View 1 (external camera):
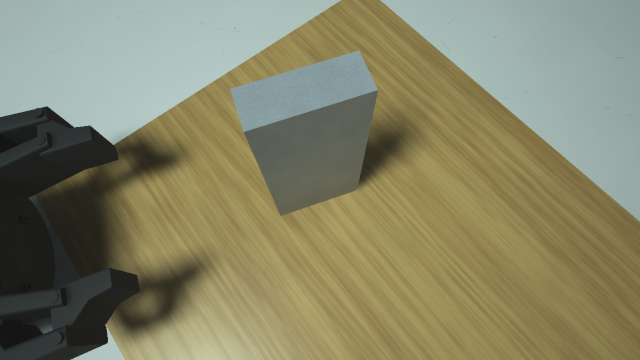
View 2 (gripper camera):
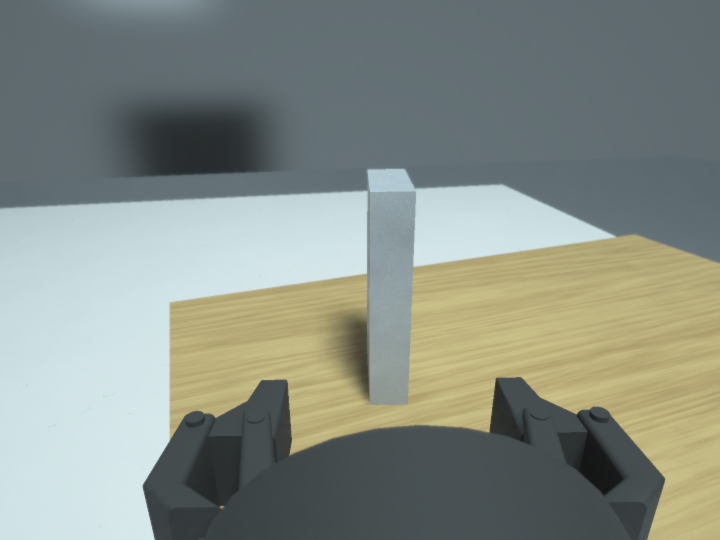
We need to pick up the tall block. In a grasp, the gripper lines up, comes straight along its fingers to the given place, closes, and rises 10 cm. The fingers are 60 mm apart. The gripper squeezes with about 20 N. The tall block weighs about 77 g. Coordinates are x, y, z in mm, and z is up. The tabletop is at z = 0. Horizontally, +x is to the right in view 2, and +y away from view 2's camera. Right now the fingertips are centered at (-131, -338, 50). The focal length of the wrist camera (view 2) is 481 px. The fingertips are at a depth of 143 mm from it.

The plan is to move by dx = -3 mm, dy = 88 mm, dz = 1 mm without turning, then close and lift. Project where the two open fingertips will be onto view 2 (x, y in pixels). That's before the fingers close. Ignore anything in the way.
(308, 288) and (437, 287)

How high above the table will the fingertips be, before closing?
51 mm

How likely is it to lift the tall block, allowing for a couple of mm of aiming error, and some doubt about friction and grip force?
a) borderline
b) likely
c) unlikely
b

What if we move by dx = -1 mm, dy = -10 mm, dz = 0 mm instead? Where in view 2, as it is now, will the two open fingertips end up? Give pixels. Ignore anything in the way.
(281, 435) and (497, 433)

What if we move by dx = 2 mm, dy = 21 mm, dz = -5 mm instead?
(306, 385) and (482, 383)

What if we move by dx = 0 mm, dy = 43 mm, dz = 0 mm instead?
(305, 338) and (463, 336)

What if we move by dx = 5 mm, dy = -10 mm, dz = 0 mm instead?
(302, 436) and (518, 433)
